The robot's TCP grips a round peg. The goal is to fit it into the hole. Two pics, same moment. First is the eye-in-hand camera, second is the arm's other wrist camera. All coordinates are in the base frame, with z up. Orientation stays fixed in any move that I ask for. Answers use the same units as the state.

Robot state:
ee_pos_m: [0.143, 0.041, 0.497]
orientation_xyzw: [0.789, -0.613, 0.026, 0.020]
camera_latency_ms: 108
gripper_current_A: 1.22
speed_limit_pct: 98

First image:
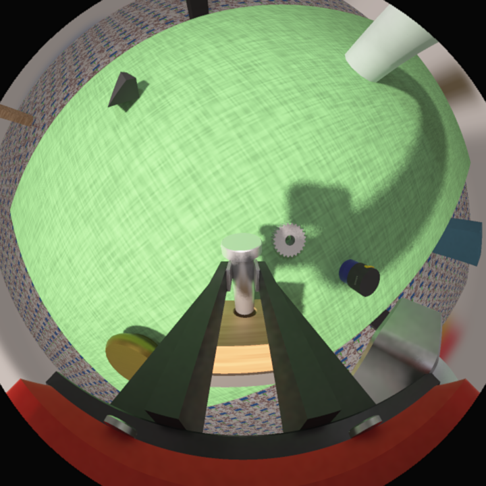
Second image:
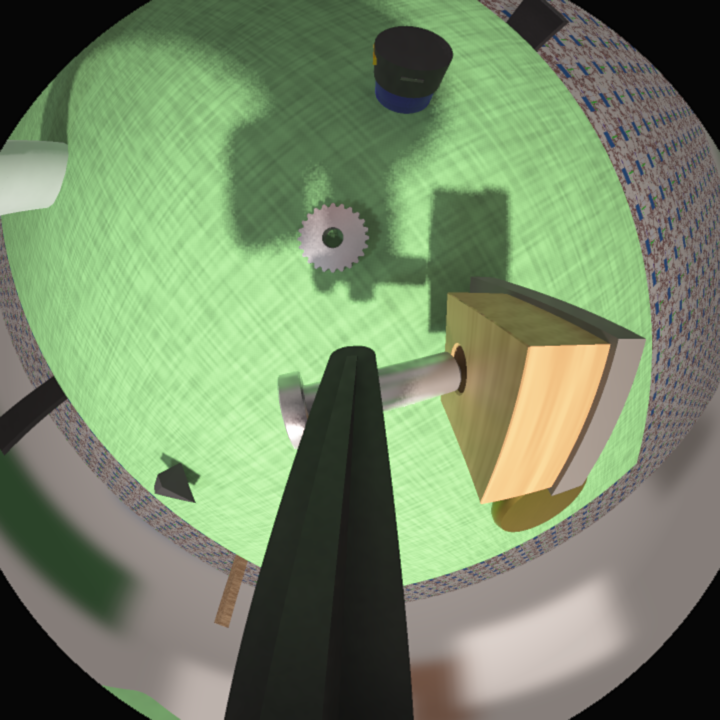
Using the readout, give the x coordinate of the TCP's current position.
0.143
